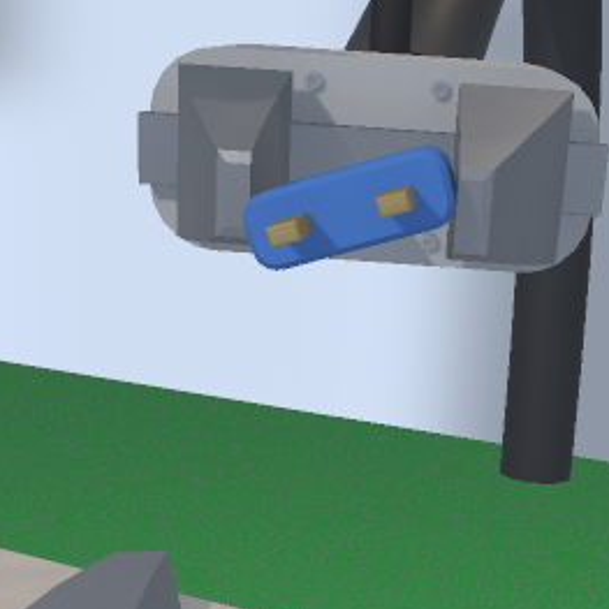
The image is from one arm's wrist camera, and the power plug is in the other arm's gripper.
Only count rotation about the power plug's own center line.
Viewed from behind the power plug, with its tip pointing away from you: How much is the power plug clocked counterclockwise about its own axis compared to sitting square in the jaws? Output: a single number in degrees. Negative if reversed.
-19

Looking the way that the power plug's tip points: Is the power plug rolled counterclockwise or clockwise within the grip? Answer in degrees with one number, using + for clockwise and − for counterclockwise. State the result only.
19

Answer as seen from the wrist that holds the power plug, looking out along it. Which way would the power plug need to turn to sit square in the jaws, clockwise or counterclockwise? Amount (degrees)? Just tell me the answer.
counterclockwise, 19 degrees
